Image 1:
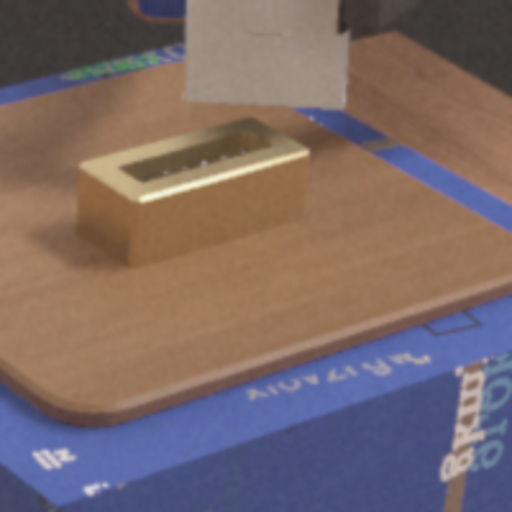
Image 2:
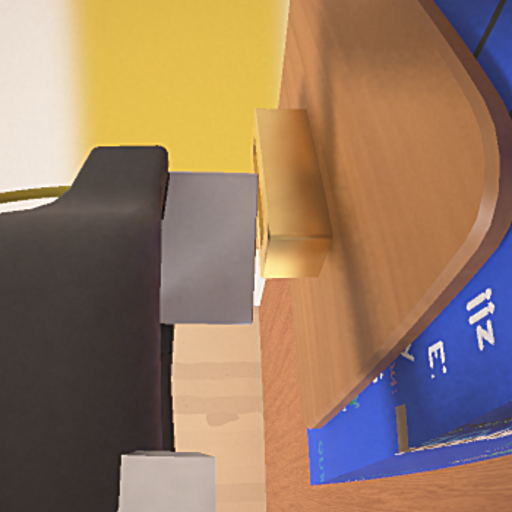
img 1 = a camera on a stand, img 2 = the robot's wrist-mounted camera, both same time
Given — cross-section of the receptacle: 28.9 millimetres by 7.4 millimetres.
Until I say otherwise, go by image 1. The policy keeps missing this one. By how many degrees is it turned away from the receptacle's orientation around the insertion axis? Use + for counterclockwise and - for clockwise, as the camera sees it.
-41°
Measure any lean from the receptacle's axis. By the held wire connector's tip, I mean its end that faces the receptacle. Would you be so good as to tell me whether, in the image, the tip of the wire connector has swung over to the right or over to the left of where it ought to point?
It has swung 2° over to the right.
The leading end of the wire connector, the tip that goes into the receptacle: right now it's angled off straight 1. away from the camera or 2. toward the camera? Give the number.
2
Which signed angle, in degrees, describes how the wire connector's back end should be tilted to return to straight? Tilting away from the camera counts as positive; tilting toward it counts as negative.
-2°
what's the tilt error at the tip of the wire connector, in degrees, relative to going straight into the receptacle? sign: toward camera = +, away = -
+2°
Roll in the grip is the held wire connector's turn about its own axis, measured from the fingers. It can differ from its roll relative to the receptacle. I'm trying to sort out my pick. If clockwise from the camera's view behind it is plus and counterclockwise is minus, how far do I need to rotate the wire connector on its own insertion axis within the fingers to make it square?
24°
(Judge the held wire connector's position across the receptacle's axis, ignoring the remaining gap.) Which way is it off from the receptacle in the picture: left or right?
Right
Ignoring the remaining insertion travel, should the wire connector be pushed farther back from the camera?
No.
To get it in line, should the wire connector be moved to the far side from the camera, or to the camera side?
To the camera side, 20 mm.
